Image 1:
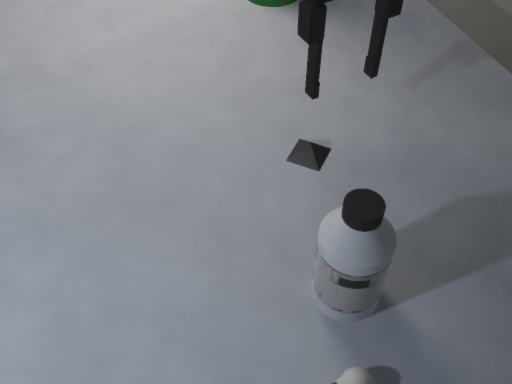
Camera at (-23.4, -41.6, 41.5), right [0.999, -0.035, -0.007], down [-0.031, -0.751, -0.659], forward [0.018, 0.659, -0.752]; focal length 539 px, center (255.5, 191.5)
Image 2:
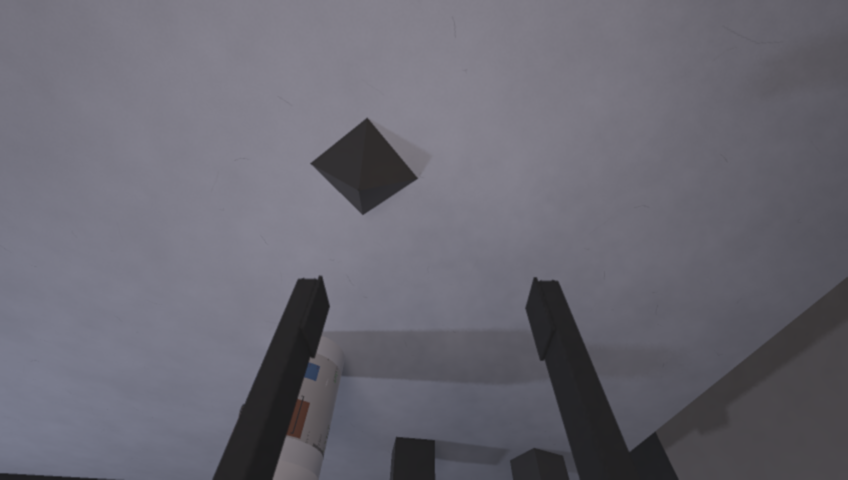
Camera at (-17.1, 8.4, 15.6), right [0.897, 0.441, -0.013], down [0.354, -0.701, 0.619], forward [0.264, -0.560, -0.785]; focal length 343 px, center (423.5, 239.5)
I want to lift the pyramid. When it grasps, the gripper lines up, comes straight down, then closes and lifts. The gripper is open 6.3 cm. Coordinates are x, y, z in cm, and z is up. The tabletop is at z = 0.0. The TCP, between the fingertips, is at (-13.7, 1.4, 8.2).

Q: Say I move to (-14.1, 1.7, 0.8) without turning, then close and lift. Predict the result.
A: A finger hits the pyramid on the way in.

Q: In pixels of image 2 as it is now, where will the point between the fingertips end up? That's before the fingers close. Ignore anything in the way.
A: (422, 168)

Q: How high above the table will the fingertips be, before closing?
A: 0.8 cm

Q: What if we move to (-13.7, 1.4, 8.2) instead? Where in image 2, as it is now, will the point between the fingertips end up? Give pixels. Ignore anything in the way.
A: (428, 290)
